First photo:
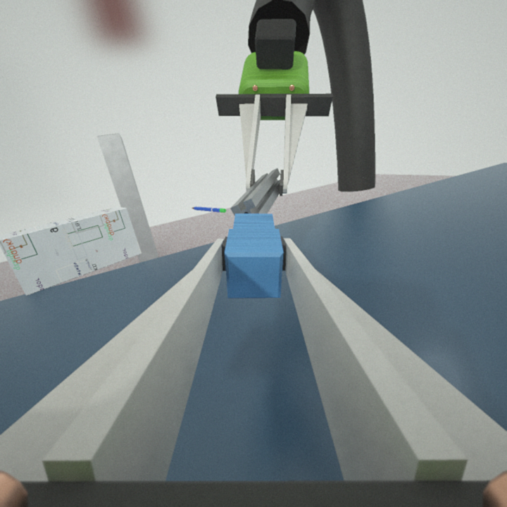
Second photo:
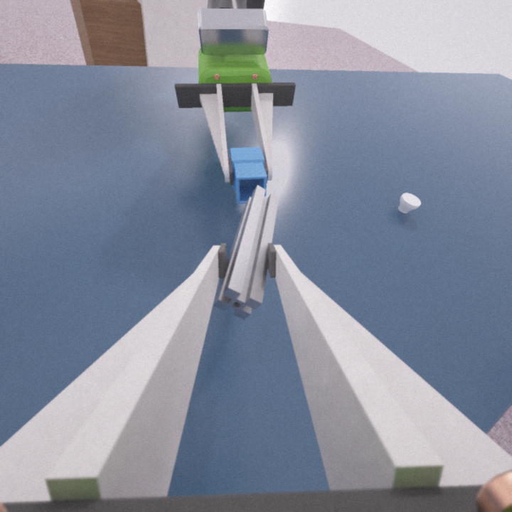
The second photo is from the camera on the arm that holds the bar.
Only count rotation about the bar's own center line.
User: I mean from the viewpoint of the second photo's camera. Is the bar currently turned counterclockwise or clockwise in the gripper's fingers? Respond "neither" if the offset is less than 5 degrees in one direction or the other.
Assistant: clockwise
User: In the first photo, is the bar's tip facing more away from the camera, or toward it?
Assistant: toward
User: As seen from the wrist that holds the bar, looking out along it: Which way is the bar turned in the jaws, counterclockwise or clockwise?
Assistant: clockwise
